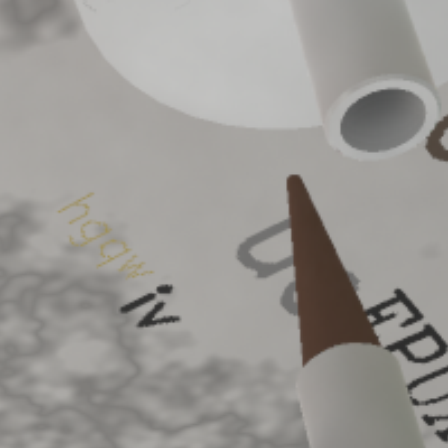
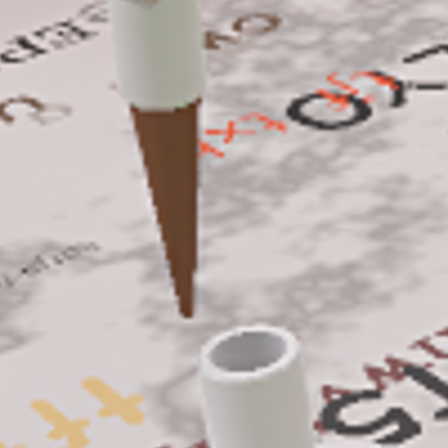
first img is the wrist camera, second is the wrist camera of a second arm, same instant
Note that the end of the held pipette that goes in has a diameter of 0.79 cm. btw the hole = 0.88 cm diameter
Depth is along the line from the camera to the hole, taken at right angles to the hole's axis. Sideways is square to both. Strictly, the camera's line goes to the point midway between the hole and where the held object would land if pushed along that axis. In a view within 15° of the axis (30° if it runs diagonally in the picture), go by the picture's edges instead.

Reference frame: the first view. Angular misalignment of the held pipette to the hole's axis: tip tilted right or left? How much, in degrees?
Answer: left, 1 deg

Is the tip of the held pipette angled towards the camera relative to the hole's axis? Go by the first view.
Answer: no

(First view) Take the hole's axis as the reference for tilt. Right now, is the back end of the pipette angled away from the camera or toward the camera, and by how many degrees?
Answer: Toward the camera, 3 degrees

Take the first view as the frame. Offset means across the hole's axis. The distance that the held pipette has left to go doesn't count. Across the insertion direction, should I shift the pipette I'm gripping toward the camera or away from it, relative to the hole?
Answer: I should shift it toward the camera.
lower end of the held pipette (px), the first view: [293, 179]
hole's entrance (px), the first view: [383, 121]
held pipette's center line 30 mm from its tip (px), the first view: [351, 390]
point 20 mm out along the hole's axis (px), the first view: [427, 262]
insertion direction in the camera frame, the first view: [-0.02, -0.77, 0.64]
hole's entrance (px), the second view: [248, 351]
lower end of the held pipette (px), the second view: [187, 315]
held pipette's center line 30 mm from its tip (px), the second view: [161, 74]
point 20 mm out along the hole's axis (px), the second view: [223, 190]
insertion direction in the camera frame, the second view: [0.10, 0.89, 0.44]
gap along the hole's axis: 0.0006 m
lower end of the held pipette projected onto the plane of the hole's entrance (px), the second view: [188, 319]
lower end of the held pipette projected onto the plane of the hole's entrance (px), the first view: [292, 176]

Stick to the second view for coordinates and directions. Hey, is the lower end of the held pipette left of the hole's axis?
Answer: yes
